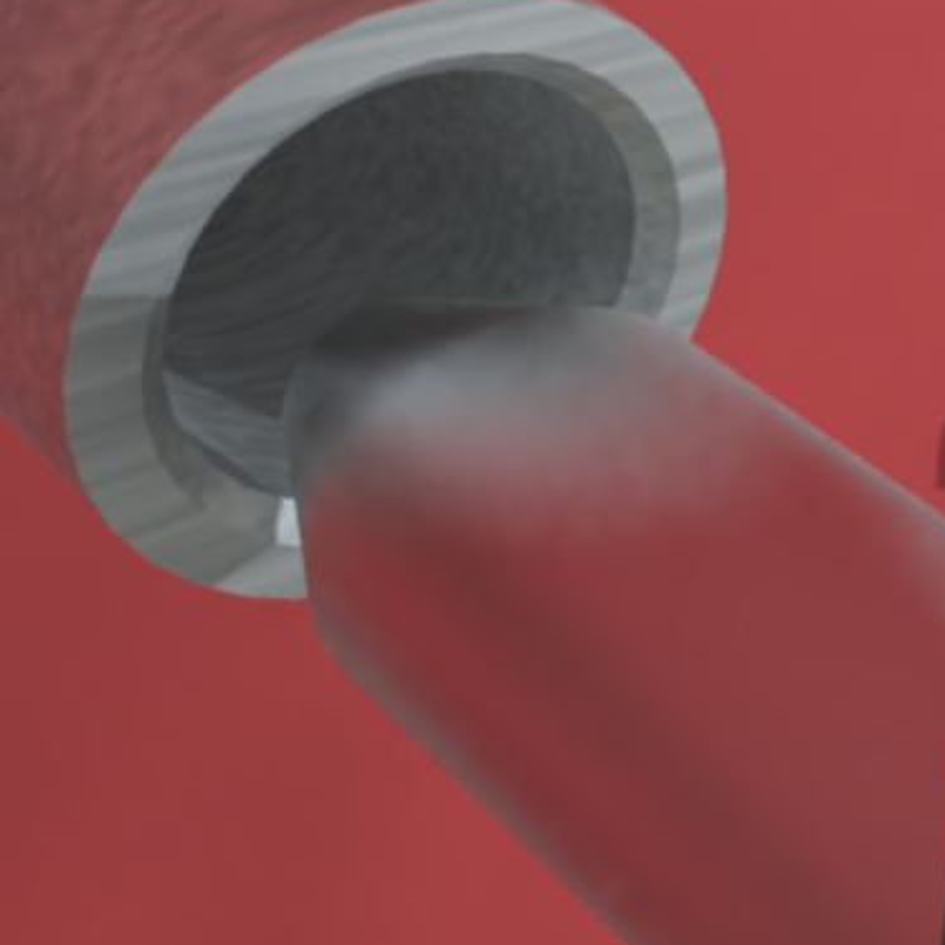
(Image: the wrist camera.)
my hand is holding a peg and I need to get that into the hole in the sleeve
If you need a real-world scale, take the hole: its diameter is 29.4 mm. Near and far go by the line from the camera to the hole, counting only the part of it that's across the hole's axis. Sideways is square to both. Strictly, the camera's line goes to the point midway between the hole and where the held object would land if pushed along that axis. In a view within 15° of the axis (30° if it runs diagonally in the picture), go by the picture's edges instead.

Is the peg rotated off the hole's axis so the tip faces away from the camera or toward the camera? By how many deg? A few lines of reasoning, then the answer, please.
Tip at (389, 390)
30 mm back along its center line: (707, 648)
If it were straight, that would be at (718, 678)
The difference has a component of 25.9 px toward the camera
At about 10.28 px/mm, that's 25.9 / 10.28 = 2.5 mm
Its rear end leans asin(2.5 / 30) = 5° that way, so its tip points away from the camera
Answer: away, 5°

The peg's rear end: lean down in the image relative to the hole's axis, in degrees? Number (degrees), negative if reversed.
-2

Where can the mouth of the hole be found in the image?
(444, 309)

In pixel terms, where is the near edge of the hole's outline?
(289, 169)

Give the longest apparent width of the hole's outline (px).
523 px

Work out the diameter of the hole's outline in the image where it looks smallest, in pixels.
368 px

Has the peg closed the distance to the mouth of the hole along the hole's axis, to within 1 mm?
yes

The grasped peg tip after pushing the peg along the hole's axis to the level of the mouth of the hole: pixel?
(382, 384)

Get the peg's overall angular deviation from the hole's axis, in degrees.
5°
